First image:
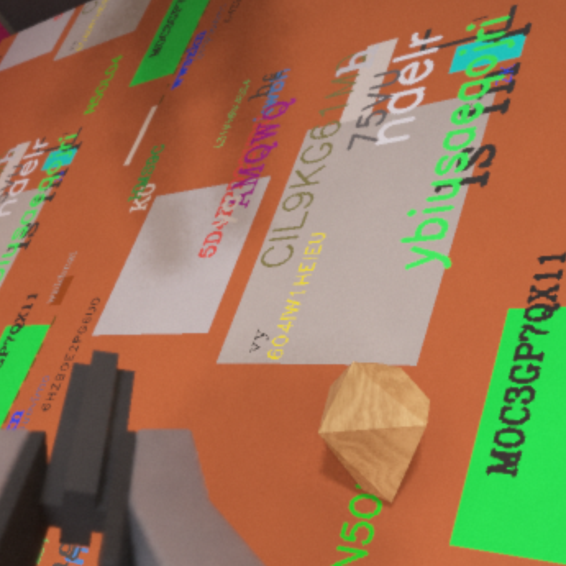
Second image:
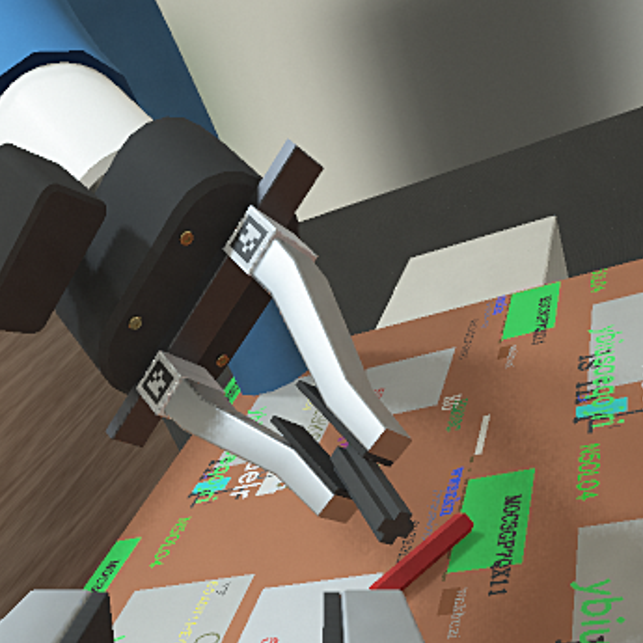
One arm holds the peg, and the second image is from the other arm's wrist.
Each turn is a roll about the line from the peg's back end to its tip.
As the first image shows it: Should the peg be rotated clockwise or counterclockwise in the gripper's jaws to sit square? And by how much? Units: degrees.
9 deg counterclockwise
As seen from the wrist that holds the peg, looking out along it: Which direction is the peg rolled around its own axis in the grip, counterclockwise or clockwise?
Clockwise
